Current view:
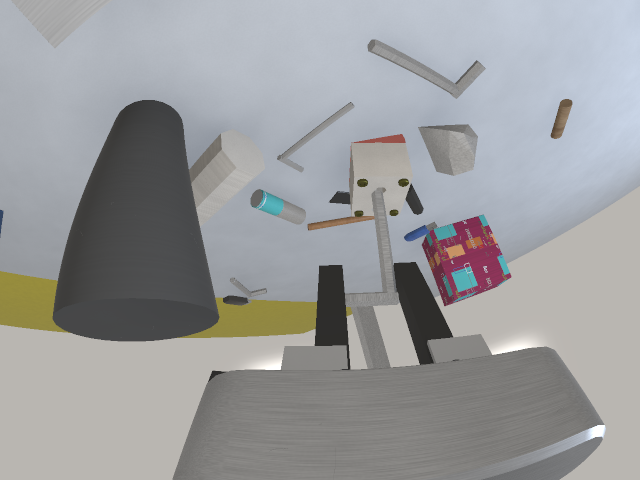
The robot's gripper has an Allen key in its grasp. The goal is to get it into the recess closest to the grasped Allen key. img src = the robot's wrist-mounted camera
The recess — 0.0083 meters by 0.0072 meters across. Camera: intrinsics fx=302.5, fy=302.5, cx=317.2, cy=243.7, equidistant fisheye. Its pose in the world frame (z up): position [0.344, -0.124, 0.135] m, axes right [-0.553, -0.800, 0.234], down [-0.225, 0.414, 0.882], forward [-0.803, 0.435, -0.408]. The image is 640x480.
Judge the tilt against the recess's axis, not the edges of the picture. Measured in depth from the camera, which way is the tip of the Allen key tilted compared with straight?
Away from the camera
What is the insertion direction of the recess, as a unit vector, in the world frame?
[-0.12, -0.20, -0.97]
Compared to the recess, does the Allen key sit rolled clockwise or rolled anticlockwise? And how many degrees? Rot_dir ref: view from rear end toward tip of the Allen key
Hard to tell from this view: probably between 15.0° clockwise and 22.0° anticlockwise. I'd look again from closer, or from another side.
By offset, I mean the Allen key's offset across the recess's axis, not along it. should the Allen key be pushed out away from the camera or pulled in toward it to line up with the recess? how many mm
pushed out away from the camera, 3.3 mm
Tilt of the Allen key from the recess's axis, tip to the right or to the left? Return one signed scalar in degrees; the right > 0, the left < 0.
-1.3
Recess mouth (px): [380, 190]
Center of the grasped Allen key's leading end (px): [377, 193]
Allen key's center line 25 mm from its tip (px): [381, 225]
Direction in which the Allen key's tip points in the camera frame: [0.00, -0.87, 0.50]
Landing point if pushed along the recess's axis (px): [376, 188]
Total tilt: 5.9°
